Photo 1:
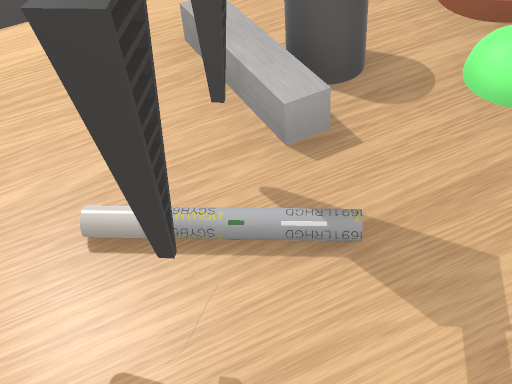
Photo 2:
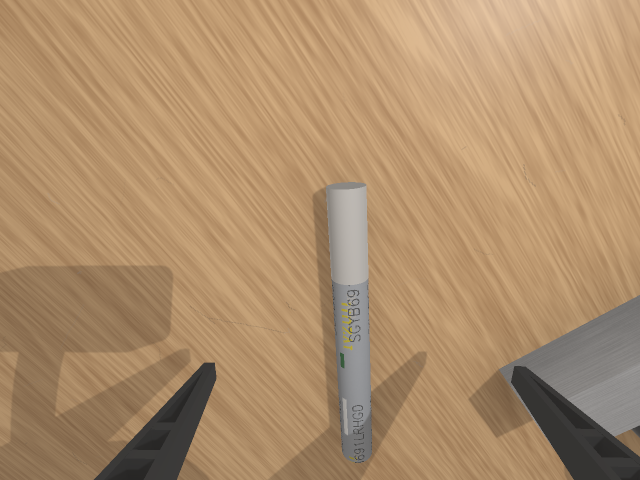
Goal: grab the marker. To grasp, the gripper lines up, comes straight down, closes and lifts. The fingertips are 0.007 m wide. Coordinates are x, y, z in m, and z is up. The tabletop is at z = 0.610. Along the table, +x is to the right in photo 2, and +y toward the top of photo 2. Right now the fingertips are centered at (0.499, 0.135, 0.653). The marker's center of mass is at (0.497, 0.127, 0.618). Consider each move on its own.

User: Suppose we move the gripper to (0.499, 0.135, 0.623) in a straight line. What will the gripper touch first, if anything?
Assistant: Nothing

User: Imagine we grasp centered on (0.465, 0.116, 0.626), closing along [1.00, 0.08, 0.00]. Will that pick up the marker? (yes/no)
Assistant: no

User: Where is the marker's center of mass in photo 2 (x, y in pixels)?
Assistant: (352, 334)

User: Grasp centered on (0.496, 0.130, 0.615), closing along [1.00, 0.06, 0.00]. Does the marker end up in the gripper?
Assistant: Yes.

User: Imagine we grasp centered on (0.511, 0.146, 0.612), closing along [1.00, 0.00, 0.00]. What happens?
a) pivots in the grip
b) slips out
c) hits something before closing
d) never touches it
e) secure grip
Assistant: e

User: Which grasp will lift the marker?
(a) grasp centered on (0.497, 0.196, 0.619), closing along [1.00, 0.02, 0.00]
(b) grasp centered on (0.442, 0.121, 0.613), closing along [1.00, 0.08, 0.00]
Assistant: (a)

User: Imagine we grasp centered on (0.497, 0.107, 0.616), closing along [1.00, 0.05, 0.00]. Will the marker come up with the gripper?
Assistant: Yes

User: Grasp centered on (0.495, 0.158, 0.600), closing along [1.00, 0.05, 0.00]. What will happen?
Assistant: A finger hits the table on the way in.

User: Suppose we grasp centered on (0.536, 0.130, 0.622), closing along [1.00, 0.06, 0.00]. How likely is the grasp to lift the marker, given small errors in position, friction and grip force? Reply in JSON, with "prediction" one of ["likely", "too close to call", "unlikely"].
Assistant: {"prediction": "too close to call"}

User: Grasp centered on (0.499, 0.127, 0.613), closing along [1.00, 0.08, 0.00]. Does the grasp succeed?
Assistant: Yes.

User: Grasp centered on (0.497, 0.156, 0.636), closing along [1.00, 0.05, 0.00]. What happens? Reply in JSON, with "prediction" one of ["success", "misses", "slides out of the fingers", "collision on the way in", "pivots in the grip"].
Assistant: {"prediction": "misses"}

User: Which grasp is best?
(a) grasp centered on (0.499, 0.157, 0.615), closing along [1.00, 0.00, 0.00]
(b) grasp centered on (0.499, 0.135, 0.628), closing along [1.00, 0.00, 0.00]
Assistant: (a)
